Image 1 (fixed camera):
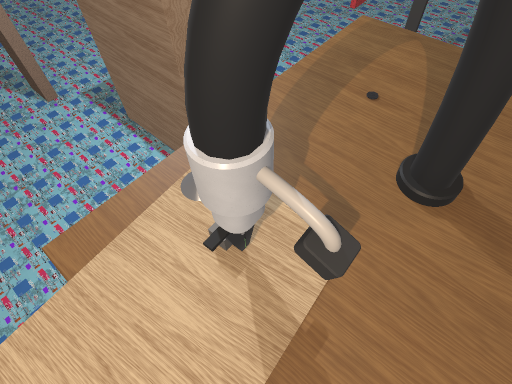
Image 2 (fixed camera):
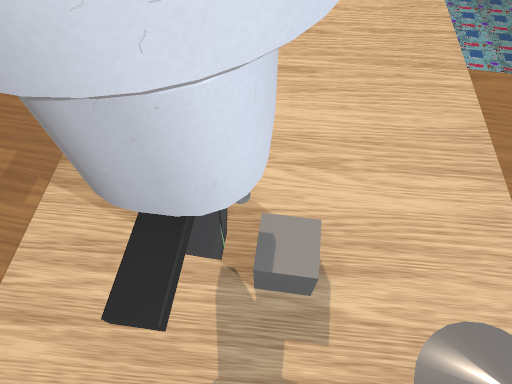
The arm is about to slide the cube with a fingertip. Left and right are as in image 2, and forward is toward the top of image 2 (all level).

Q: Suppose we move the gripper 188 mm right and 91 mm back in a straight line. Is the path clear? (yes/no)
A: no
